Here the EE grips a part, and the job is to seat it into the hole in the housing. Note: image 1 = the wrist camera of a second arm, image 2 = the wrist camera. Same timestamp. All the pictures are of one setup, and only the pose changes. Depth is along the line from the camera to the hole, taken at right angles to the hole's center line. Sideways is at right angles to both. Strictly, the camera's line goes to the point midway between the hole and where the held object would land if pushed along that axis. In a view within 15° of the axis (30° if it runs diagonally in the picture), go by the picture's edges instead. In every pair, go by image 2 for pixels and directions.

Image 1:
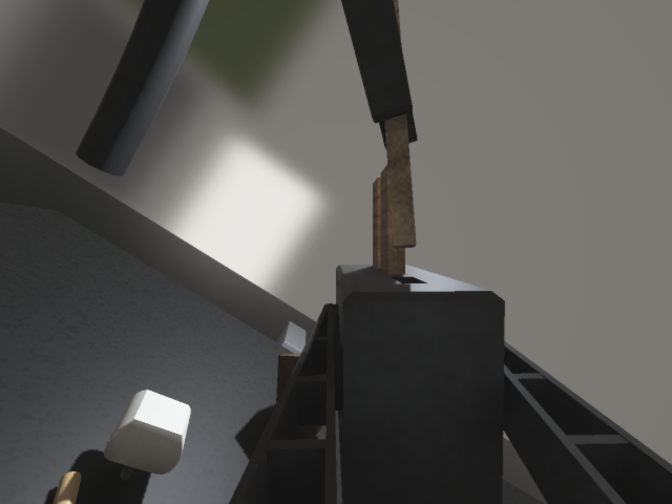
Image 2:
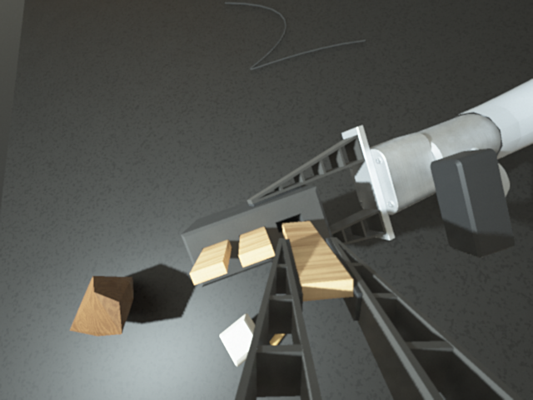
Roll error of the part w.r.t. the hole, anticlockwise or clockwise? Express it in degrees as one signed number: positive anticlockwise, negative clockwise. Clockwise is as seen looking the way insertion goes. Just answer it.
-13

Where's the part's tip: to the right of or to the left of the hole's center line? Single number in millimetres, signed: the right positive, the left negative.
2.1
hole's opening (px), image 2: x=289, y=223
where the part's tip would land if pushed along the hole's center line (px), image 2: x=293, y=224
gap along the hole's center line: 9.7 mm

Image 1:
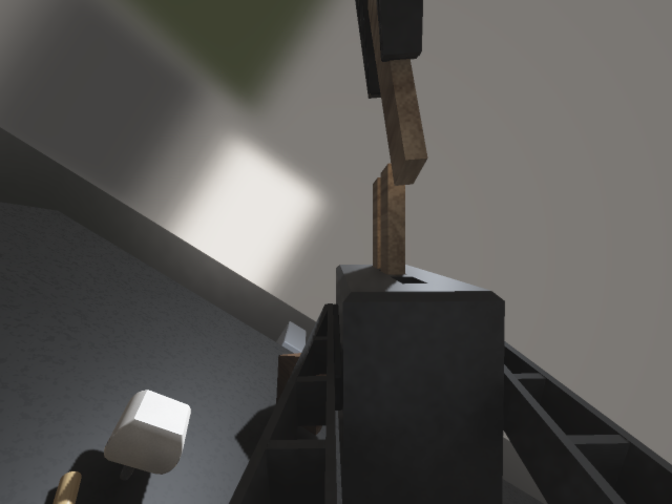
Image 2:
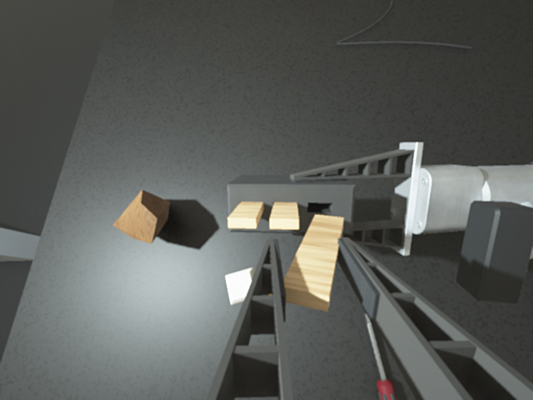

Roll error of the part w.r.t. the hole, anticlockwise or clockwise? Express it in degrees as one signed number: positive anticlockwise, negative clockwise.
0

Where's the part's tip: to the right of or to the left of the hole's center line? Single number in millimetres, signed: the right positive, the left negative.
1.5
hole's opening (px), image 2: x=319, y=207
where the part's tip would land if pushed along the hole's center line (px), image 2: x=322, y=207
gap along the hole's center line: 30.7 mm

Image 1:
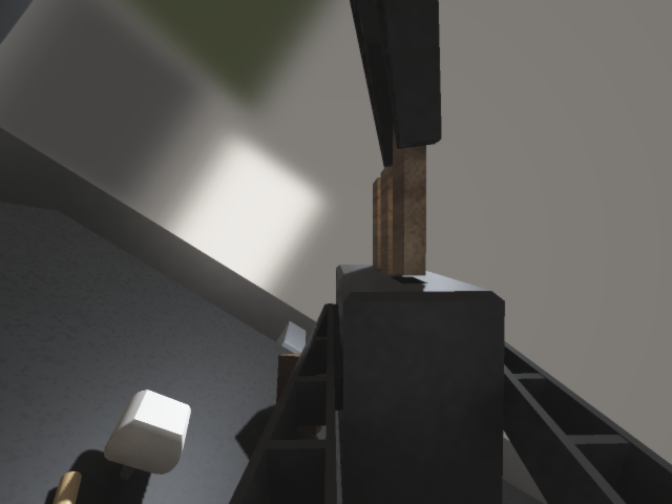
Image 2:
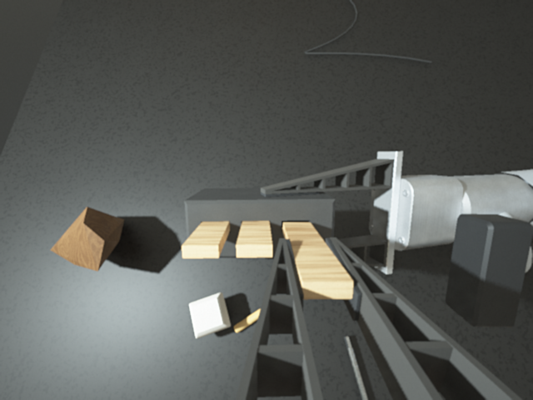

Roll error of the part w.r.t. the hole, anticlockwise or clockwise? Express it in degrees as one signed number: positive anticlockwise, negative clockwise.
0

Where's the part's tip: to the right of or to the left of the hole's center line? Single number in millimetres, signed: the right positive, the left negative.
0.0
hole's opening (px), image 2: x=295, y=226
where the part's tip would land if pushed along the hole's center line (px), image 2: x=295, y=226
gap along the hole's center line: 2.1 mm
